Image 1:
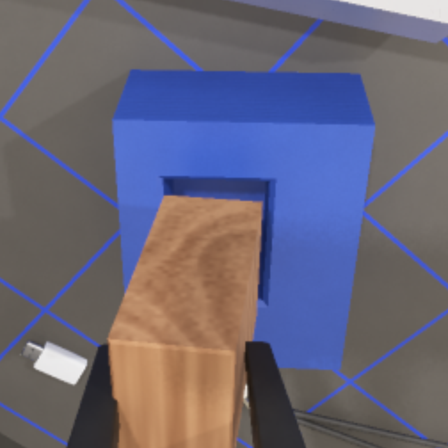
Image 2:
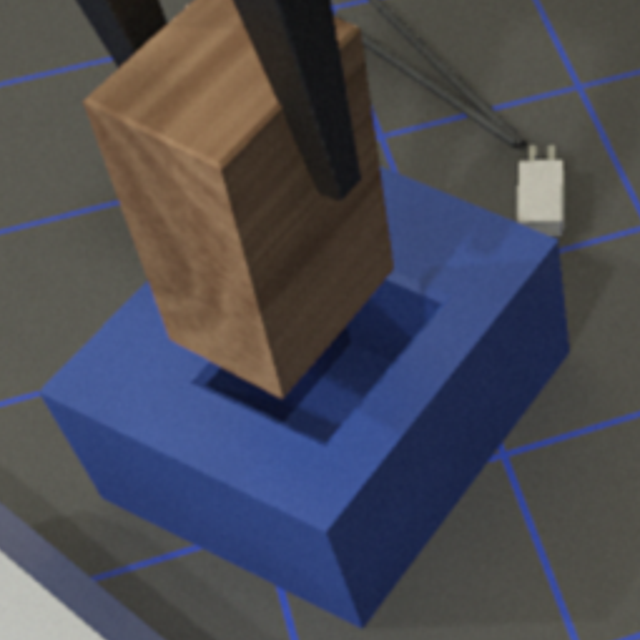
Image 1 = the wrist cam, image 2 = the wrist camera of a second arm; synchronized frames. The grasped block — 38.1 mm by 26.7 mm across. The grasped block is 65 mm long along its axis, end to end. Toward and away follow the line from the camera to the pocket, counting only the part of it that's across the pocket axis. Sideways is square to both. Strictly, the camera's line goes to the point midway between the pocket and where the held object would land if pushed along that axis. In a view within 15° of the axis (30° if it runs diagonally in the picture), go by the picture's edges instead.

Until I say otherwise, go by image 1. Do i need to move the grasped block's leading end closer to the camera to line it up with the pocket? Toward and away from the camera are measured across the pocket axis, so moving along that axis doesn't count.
no

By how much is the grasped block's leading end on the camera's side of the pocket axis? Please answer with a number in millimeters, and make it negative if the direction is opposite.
+7.0

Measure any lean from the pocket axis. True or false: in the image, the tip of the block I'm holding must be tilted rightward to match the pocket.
False

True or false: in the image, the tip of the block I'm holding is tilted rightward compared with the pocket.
True
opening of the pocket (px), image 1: x=215, y=245
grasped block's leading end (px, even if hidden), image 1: x=212, y=257
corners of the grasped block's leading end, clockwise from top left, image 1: x=167, y=196, x=260, y=202, x=254, y=313, x=170, y=305
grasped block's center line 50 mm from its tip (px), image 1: x=183, y=371
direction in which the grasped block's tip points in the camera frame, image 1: [0.16, -0.59, 0.79]
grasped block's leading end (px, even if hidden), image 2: x=285, y=305
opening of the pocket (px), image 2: x=324, y=338
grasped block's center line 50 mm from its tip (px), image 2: x=241, y=125
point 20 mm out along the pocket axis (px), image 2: x=303, y=275
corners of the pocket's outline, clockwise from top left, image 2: x=323, y=247, x=441, y=298, x=325, y=437, x=202, y=380
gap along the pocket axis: 17.8 mm
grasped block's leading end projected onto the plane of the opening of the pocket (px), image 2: x=304, y=360
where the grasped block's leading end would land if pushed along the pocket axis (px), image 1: x=215, y=225

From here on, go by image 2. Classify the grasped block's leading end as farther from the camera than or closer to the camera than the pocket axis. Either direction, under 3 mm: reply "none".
closer
